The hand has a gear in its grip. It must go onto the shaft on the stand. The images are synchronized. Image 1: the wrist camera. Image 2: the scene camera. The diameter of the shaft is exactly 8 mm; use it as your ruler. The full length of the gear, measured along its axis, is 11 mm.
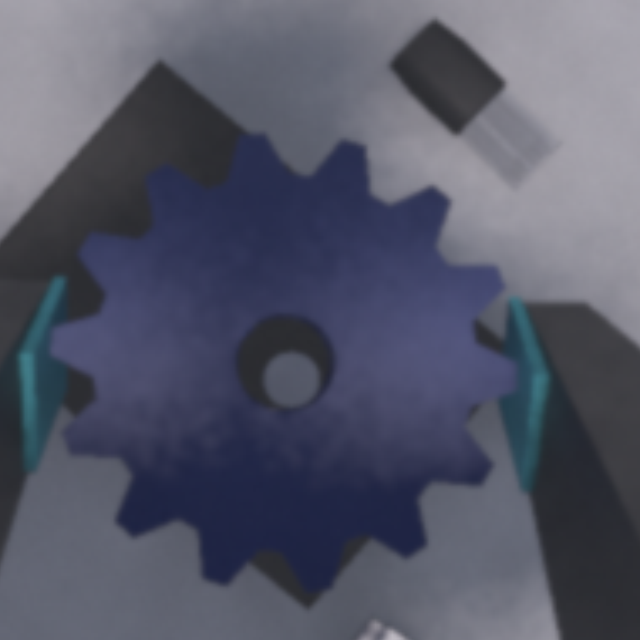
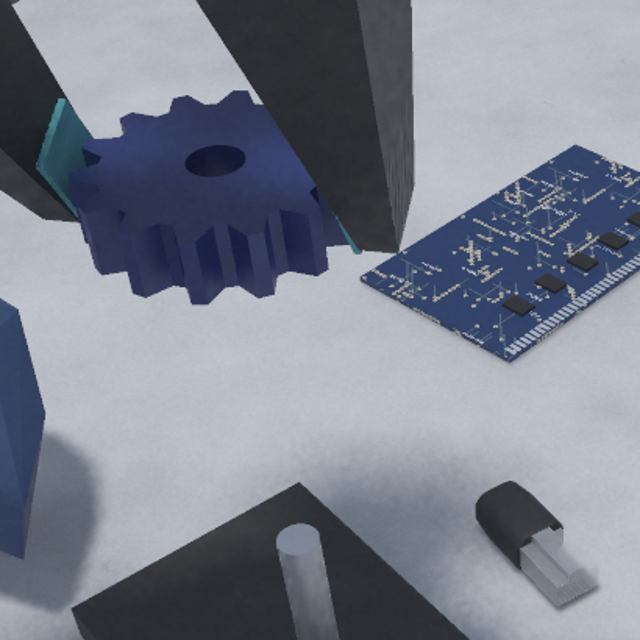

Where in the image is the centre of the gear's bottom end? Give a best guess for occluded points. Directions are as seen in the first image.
[282, 363]

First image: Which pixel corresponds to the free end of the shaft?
[291, 379]

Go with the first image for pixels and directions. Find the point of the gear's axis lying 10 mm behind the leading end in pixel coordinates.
[285, 362]

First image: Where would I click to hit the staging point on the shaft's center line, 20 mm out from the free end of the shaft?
[293, 380]

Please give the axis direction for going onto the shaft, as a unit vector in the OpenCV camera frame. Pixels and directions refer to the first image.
[0.01, 0.27, 0.96]

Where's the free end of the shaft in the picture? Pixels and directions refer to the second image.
[297, 539]

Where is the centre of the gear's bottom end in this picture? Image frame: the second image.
[227, 221]

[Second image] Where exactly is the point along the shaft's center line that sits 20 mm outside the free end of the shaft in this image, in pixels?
[281, 460]

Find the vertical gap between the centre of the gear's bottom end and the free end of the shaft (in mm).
68 mm

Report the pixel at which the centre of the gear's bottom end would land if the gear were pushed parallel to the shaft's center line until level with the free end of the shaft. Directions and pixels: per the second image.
[292, 530]

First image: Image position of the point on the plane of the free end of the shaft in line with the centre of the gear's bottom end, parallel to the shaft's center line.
[279, 366]

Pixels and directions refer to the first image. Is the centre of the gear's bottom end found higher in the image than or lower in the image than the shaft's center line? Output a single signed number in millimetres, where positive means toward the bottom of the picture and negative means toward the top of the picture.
-2

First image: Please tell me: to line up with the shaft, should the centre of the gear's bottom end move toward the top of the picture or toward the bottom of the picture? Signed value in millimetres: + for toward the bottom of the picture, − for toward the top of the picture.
2

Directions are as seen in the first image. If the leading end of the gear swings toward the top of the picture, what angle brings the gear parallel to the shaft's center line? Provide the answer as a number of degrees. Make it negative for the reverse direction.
0
